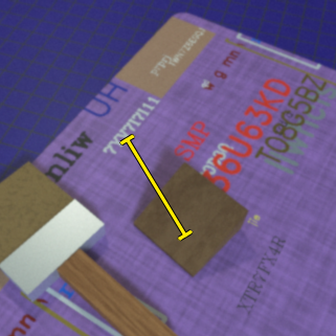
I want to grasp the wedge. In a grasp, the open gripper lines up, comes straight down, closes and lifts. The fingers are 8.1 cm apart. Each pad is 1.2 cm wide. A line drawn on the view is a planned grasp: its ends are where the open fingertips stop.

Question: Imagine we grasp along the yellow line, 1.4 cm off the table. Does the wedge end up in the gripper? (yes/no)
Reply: no
